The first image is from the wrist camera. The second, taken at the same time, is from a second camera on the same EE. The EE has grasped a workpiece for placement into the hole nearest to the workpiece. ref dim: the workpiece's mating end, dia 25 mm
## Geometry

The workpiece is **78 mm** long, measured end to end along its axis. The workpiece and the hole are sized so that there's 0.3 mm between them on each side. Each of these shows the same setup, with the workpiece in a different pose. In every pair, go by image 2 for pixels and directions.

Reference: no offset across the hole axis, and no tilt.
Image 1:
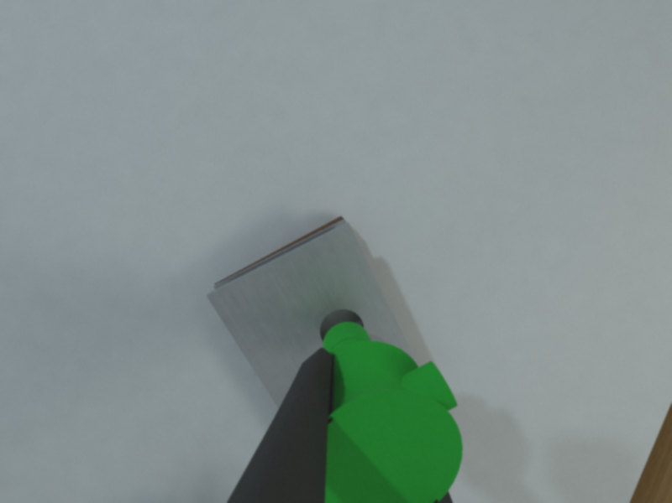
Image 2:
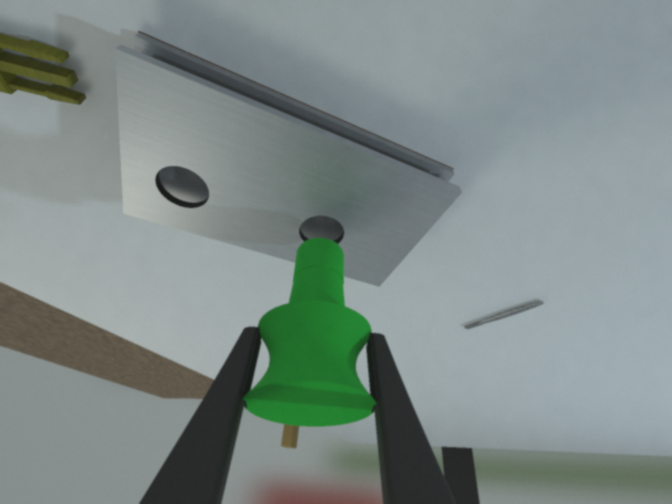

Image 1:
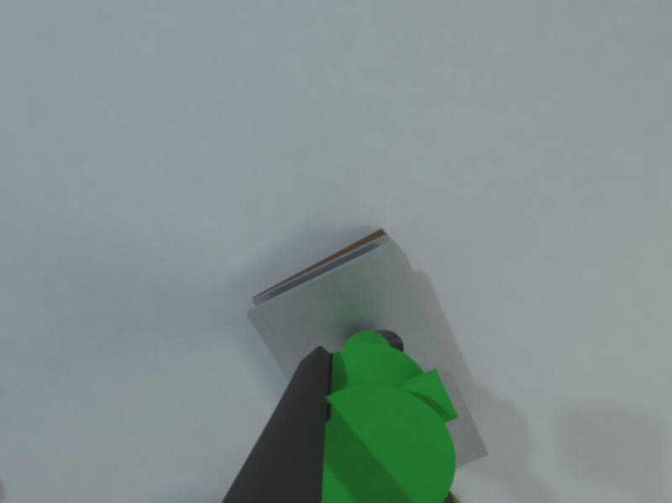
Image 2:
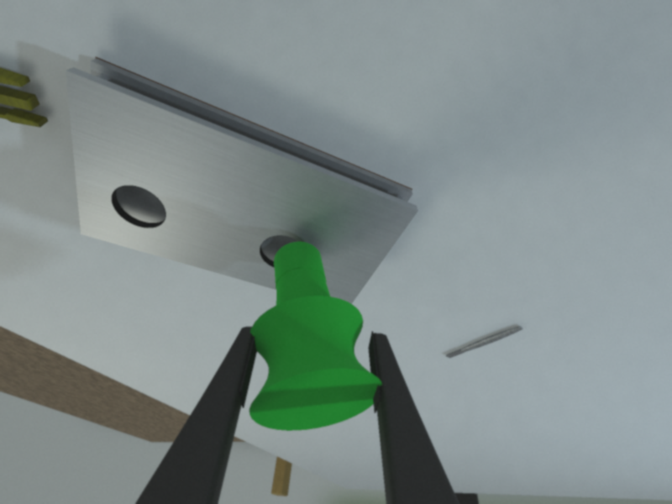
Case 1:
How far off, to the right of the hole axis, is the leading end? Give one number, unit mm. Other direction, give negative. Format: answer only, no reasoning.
8.4
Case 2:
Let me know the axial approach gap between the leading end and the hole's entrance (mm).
7.7 mm

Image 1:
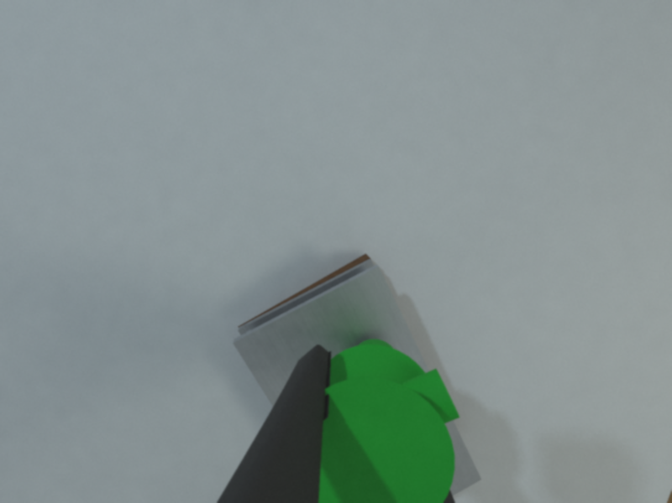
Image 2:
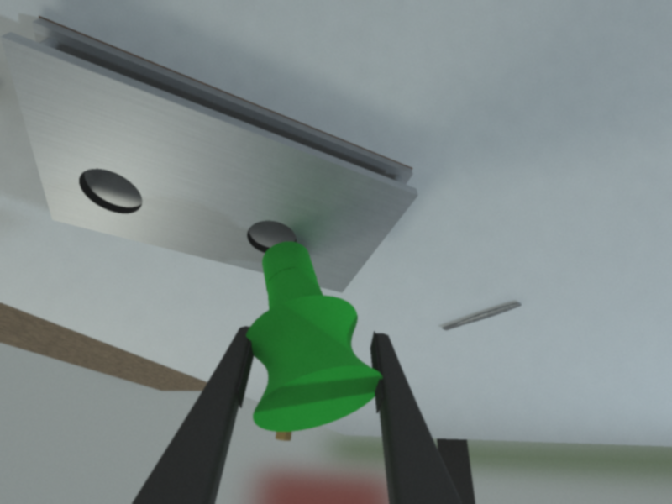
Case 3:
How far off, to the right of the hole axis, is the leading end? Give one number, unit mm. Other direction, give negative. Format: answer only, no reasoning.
8.7
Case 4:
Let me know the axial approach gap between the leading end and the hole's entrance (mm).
5.9 mm

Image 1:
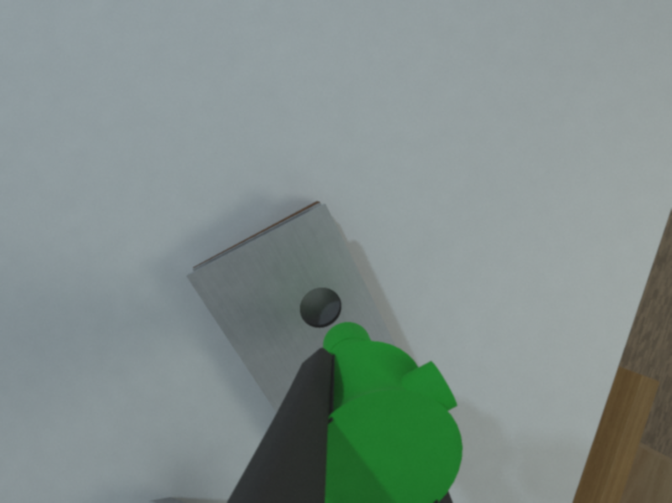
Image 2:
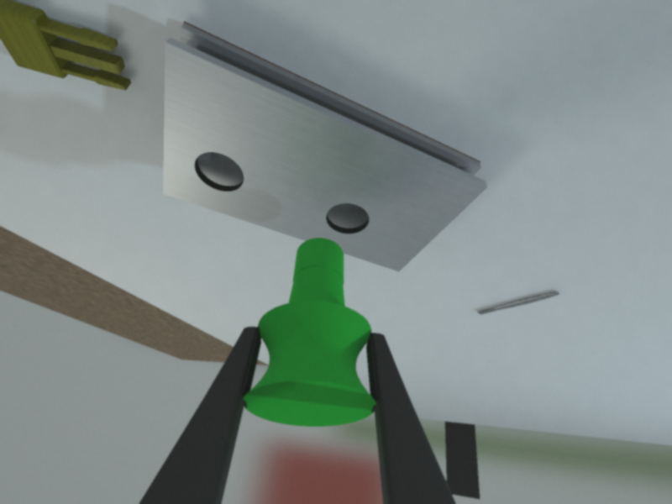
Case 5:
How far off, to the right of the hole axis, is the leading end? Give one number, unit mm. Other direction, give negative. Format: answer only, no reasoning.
-13.1
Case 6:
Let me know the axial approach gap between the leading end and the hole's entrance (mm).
28.6 mm

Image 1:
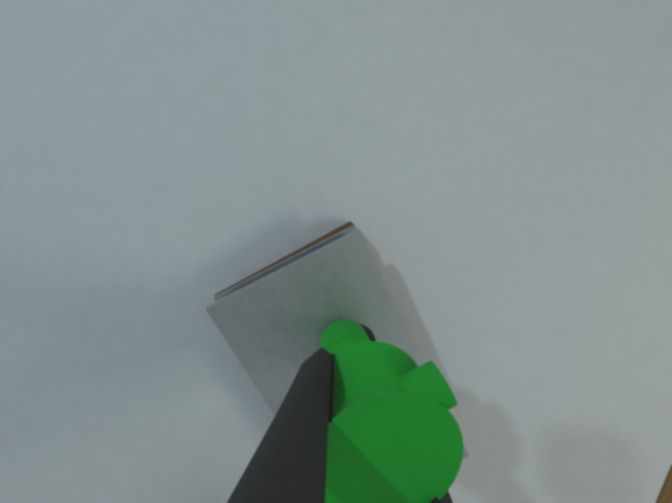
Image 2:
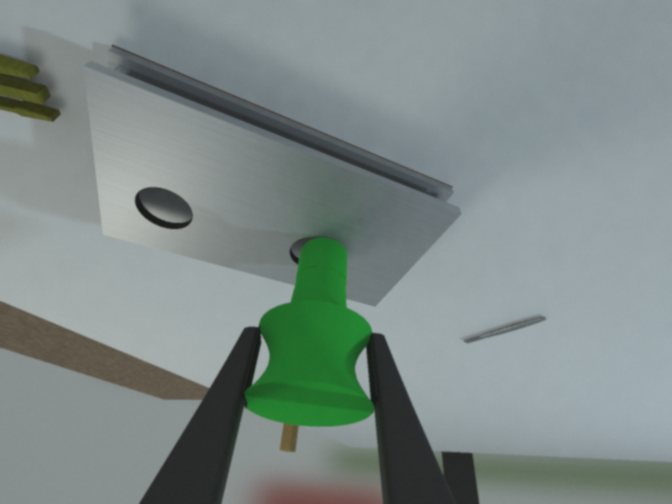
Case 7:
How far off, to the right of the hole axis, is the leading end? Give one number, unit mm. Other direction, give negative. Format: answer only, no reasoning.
5.7
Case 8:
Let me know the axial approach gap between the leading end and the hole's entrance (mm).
0.6 mm

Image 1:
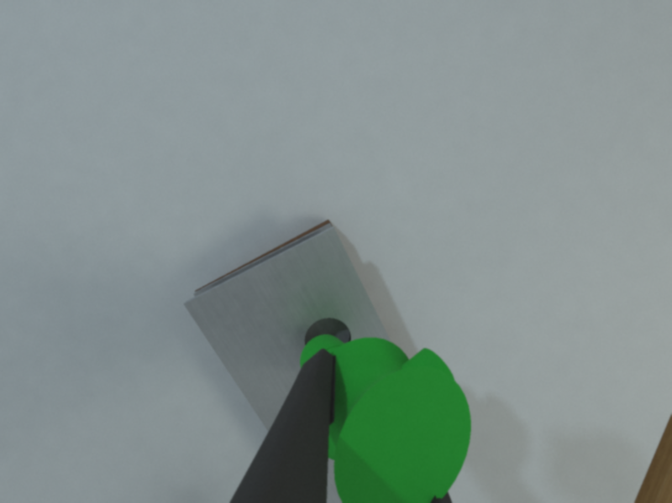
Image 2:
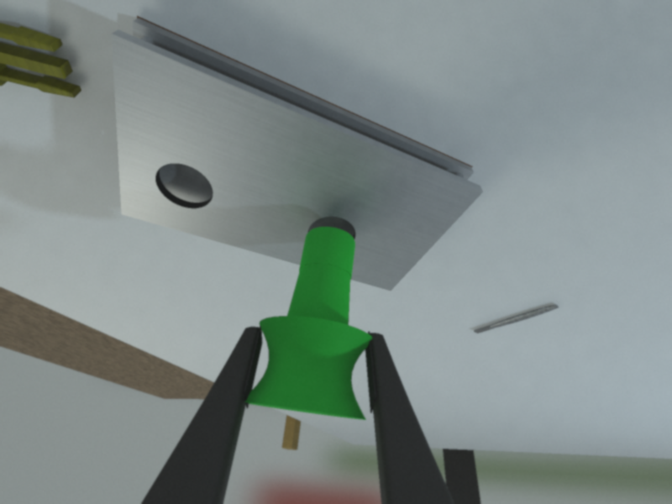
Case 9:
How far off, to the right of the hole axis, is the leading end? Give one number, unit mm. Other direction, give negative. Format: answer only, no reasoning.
-0.5
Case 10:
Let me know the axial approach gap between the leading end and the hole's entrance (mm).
10.0 mm
